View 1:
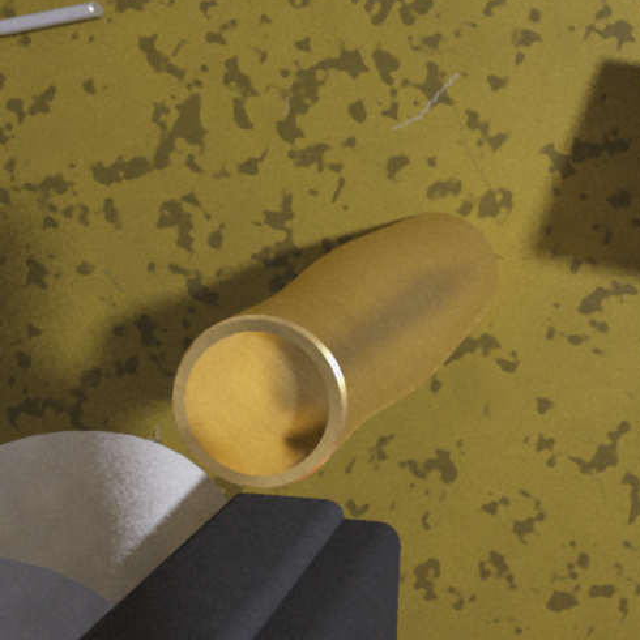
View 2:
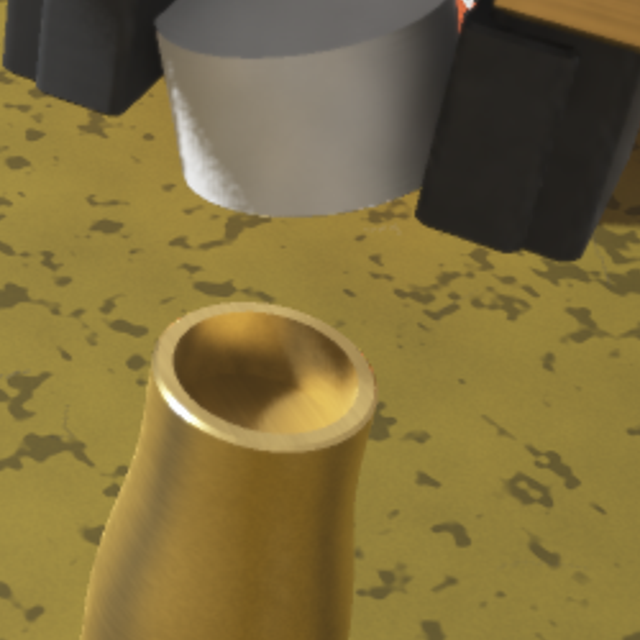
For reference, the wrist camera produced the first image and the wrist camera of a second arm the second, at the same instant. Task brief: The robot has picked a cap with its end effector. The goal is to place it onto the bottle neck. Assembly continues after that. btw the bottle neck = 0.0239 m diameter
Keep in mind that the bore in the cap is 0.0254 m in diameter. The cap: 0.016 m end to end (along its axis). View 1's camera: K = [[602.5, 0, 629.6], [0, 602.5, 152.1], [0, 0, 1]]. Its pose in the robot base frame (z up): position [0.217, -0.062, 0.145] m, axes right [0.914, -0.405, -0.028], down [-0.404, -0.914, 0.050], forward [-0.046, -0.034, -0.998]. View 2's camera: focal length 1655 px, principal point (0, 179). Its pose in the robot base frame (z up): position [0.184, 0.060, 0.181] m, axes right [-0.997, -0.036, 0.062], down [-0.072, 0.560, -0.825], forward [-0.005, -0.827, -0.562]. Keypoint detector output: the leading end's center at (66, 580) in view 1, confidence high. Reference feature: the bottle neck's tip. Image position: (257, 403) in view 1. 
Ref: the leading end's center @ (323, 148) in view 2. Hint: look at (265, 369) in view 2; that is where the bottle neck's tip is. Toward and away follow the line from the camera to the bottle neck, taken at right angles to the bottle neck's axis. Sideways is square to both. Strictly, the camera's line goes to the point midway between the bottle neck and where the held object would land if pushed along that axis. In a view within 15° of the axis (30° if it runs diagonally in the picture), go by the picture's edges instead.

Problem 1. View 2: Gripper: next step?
Tilt the cap's tail end 17° right and 4° to the near side, pivoting on its leading end. Move the cap 1 mm left and 4 mm to the near side. Then push it straight on.
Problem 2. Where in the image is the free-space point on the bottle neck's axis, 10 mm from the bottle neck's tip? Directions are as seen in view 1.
(201, 443)
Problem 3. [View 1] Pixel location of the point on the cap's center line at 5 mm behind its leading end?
(29, 625)
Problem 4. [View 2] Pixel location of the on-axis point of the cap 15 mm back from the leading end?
(303, 8)
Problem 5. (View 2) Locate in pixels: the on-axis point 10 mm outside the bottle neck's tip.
(280, 295)
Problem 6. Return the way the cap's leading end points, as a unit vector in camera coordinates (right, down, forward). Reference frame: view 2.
[0.21, 0.88, 0.43]
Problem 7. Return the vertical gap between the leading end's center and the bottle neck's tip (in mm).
26 mm
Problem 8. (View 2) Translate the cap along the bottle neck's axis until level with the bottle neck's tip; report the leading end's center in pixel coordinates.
(281, 350)
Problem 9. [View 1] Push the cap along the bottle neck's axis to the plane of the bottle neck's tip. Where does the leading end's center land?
(253, 433)
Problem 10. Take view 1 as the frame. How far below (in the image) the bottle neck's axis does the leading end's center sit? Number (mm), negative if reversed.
+3
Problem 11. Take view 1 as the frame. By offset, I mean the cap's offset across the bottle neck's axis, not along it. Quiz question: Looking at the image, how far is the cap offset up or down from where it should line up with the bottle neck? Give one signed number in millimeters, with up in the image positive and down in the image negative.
-3 mm
